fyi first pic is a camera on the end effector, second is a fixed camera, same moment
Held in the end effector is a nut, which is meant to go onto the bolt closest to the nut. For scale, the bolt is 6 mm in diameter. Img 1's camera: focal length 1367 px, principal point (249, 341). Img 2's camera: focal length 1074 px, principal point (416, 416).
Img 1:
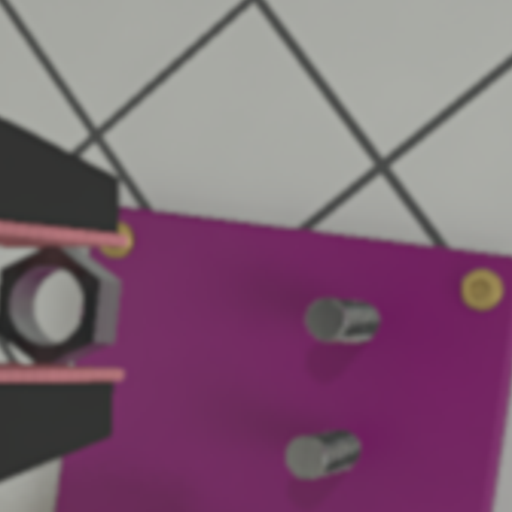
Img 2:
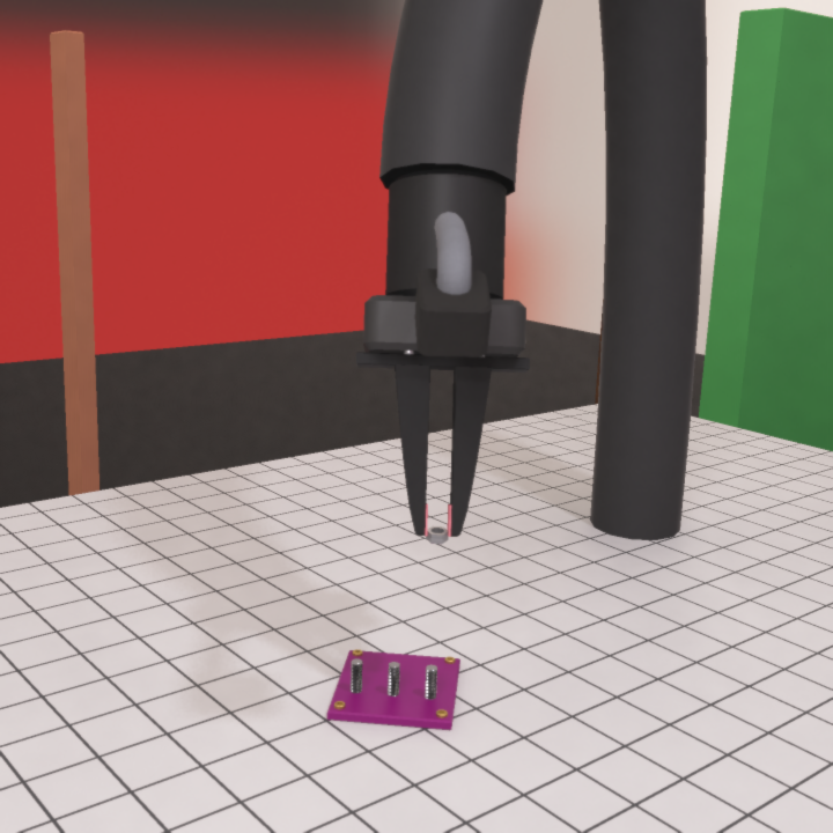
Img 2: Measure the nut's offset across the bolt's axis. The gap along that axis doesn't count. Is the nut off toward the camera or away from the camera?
away from the camera

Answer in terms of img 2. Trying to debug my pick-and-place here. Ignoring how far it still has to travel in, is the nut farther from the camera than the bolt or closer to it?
Farther

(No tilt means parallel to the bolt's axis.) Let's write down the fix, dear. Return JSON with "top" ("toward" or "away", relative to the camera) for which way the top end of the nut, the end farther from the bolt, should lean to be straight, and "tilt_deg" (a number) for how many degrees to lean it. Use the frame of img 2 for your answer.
{"top": "away", "tilt_deg": 6}

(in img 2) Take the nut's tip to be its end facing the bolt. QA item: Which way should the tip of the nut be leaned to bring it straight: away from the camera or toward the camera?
The tip should be leaned 6° toward the camera.
